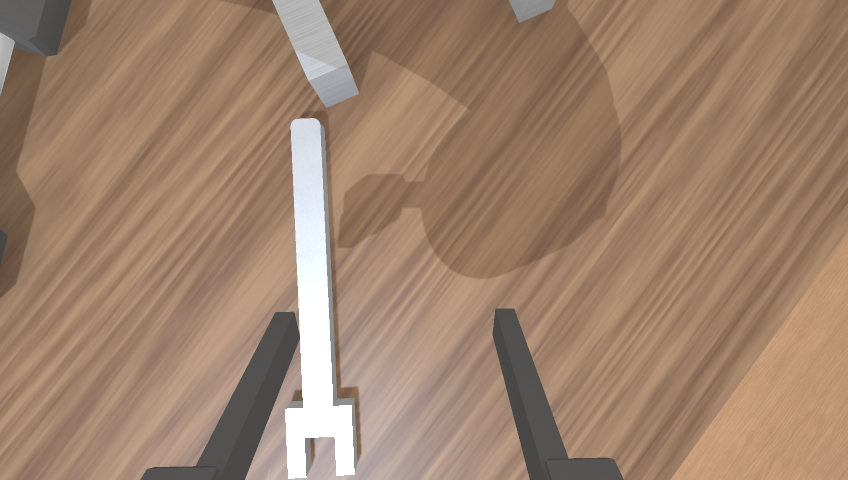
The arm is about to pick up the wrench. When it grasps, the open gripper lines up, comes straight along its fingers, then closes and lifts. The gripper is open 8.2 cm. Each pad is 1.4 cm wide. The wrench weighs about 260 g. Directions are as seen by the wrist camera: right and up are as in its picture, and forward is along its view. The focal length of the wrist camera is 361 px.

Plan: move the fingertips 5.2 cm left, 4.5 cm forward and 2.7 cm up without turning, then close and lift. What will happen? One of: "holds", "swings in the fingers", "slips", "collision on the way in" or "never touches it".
holds

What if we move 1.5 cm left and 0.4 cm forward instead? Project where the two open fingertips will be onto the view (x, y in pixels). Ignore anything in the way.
[267, 320] and [457, 317]

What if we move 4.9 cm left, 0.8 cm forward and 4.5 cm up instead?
[192, 217] and [378, 215]

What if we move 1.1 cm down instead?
[298, 348] and [493, 345]

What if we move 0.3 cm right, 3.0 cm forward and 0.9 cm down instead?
[323, 327] and [487, 324]

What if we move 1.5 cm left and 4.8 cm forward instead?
[300, 303] and [448, 300]

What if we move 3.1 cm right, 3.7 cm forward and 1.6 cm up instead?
[382, 276] and [538, 274]

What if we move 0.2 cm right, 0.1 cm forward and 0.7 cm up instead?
[304, 305] and [497, 302]

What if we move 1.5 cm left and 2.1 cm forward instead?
[281, 312] and [452, 310]
